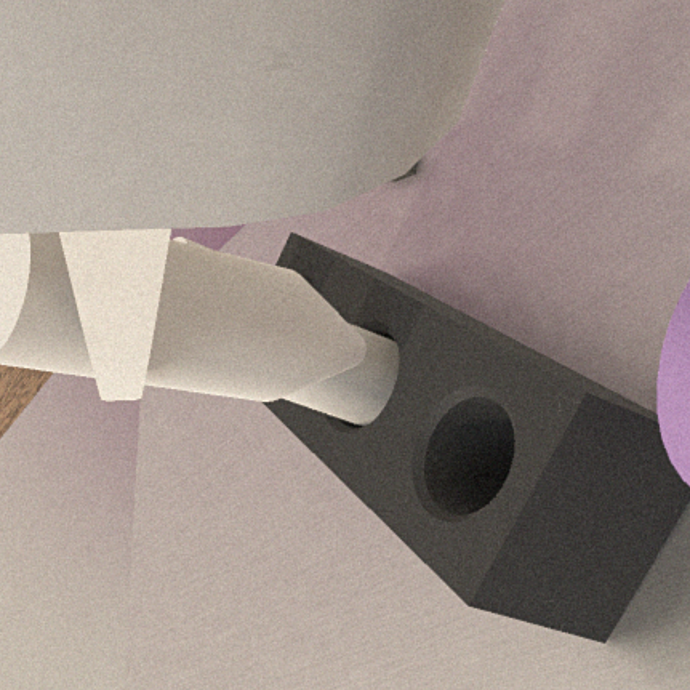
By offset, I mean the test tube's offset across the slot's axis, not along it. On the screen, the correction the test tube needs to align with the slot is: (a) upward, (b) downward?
(b) downward

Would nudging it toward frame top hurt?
Yes

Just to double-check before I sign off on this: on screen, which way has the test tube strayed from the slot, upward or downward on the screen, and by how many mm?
Upward, 12 mm

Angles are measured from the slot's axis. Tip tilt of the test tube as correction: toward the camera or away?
As correction, the tip should be tilted 13° toward the camera.

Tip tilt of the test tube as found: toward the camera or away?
As found, the tip is tilted 13° away from the camera.

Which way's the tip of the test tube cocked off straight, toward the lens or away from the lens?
Away

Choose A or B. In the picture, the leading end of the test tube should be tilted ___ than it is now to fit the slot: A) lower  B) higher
A

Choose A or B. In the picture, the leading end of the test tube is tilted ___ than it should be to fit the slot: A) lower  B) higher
B

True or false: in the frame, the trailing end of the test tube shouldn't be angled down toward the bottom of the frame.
True

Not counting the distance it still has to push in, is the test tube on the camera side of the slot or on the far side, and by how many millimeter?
On the camera side, 14 mm.

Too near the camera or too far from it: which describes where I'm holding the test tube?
Too near the camera.

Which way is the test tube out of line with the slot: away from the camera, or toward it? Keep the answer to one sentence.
It is out of line toward the camera.
